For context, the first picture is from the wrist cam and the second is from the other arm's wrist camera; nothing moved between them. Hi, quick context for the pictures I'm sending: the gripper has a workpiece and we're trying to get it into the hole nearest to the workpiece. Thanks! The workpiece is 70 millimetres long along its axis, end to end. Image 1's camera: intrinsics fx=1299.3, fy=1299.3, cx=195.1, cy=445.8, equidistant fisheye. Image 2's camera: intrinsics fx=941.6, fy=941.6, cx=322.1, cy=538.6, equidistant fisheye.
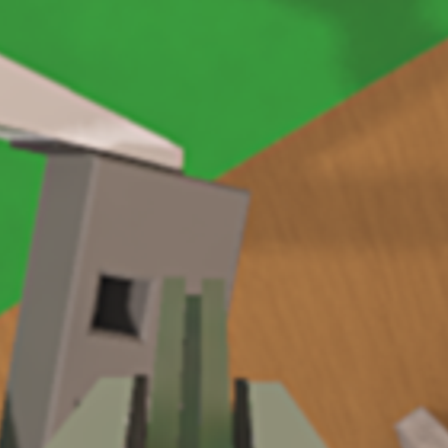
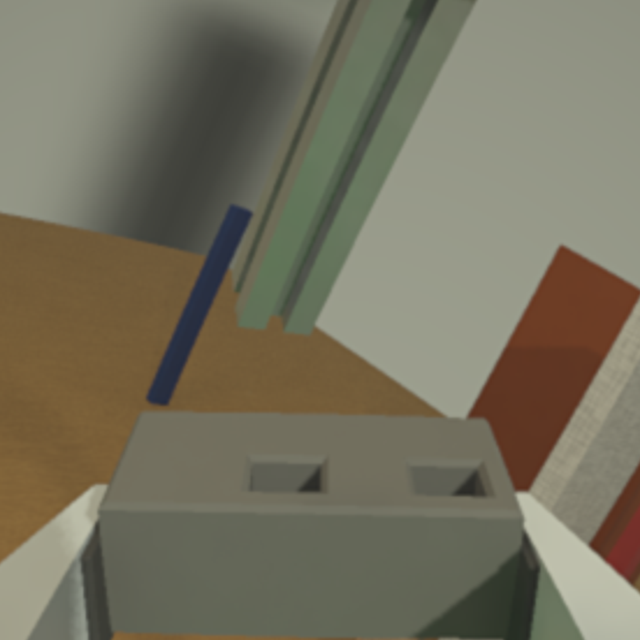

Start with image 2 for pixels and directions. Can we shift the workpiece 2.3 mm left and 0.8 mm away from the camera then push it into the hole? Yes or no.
No. That move goes the wrong way. Swing the workpiece's rear end 16° left and 29° away from the camera, pivoting on its tip. Turn it 13° clockwise, as seen from its rear end. Shift the workpiece 2.3 mm right and 0.8 mm away from the camera. Then slide it straight in.
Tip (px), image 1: x=193, y=306
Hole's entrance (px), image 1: x=123, y=306
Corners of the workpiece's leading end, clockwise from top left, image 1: x=163, y=276, x=224, y=278, x=222, y=336, x=161, y=334
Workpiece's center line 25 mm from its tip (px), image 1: x=191, y=359
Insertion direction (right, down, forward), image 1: [-0.50, -0.19, 0.84]
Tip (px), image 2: x=270, y=303
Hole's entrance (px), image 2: x=286, y=472
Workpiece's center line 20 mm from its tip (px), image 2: x=317, y=192
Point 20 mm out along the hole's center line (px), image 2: x=287, y=343
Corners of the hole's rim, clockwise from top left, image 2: x=252, y=456, x=321, y=458, x=321, y=490, x=248, y=488
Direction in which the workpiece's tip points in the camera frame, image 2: [-0.32, 0.49, 0.81]
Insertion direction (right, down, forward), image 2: [-0.02, 0.86, 0.51]
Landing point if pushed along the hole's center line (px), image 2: x=270, y=475
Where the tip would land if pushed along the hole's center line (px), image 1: x=121, y=293
